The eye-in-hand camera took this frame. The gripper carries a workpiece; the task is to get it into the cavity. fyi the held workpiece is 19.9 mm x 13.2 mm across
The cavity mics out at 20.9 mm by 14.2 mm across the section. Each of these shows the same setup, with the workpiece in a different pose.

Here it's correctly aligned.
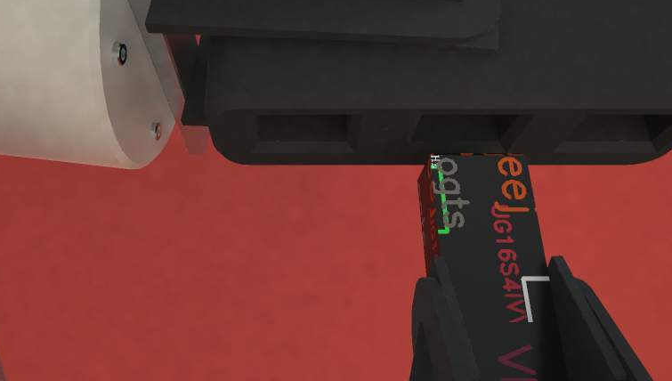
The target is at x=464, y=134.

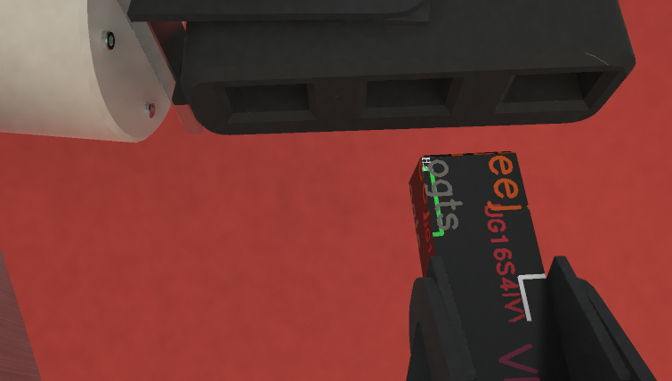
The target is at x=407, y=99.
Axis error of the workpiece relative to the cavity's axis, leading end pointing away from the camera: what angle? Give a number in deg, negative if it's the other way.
-1.0
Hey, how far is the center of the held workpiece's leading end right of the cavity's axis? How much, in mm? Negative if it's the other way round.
9.9
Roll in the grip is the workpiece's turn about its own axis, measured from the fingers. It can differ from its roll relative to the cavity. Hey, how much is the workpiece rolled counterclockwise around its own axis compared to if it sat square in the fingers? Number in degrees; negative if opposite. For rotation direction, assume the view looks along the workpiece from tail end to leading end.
0.0
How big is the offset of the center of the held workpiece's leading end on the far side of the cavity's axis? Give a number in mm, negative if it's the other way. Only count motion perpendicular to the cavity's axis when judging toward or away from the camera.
-9.6
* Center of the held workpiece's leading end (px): x=459, y=164
